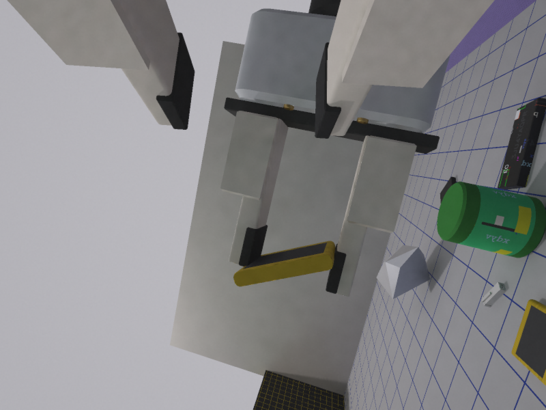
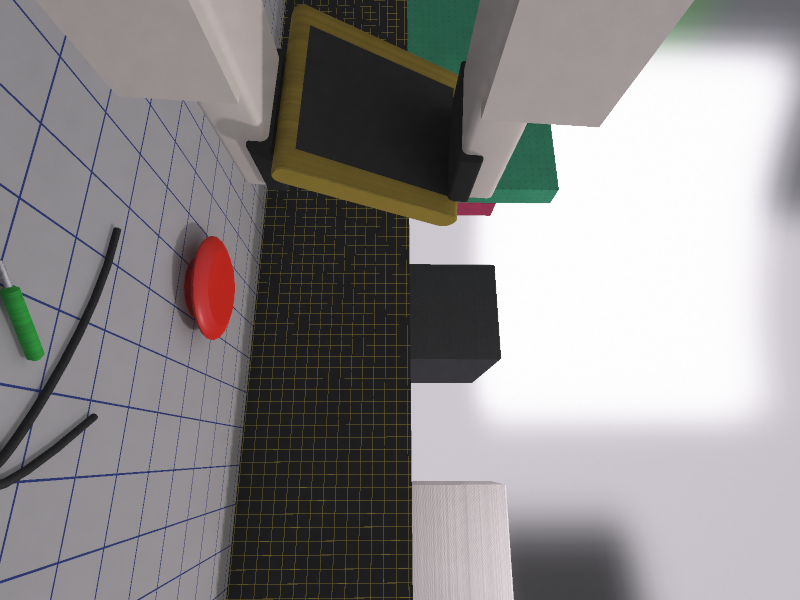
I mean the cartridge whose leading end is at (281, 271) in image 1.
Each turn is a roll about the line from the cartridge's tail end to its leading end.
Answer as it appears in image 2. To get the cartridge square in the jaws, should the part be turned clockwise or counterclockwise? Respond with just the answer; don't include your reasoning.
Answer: Counterclockwise
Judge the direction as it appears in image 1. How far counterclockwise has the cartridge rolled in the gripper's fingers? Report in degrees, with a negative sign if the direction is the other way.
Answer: 27
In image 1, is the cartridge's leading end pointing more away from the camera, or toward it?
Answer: Toward
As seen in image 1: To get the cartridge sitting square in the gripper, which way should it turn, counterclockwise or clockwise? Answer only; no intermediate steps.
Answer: Clockwise
